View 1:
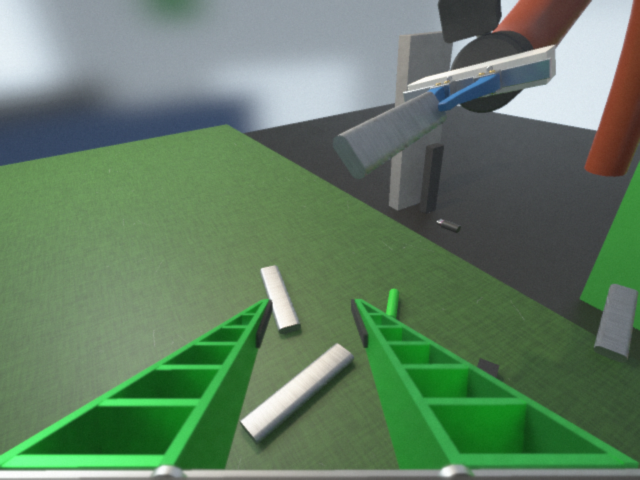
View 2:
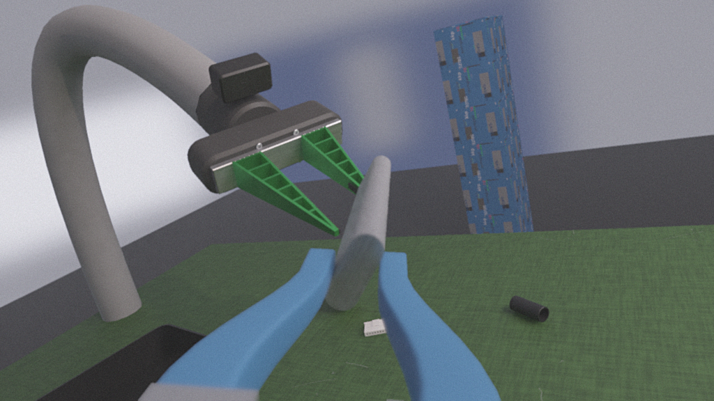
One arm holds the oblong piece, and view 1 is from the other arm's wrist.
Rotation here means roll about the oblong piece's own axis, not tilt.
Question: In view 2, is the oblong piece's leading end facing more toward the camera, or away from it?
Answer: Away
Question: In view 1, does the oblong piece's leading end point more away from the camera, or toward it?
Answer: Toward
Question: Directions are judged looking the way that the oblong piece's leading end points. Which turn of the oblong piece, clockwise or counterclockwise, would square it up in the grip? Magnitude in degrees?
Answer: Counterclockwise, 25°
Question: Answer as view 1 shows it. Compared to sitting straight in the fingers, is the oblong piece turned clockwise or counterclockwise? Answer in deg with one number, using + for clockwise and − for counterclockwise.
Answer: -25
